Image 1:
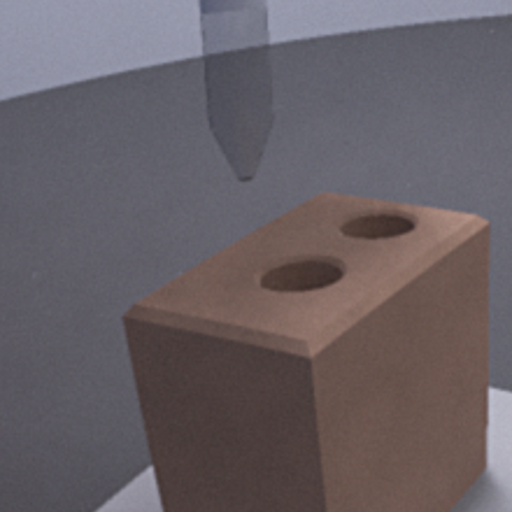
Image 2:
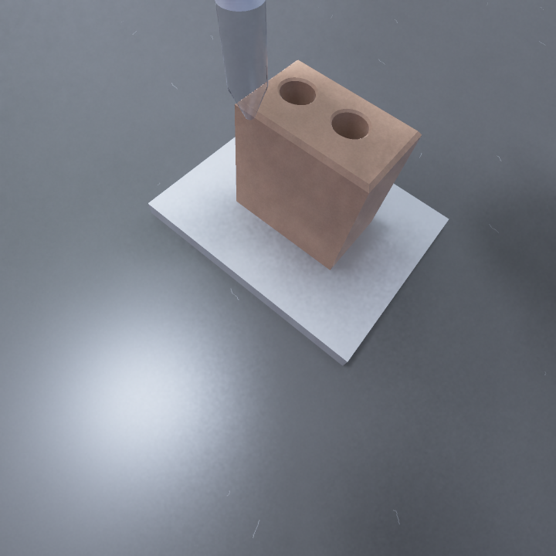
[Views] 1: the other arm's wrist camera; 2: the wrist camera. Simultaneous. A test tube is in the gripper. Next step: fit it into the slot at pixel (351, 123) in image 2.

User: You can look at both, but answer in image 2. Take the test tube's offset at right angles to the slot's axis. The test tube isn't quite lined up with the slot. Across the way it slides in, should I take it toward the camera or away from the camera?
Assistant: away
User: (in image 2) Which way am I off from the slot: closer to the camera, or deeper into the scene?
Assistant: Closer to the camera.
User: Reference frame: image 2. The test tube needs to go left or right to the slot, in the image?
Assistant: Right
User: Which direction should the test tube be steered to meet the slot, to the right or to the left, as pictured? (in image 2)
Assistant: It should be steered to the right.
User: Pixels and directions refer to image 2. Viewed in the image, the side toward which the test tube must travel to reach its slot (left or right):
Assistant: Right
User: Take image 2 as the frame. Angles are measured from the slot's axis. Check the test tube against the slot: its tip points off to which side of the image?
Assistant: Right
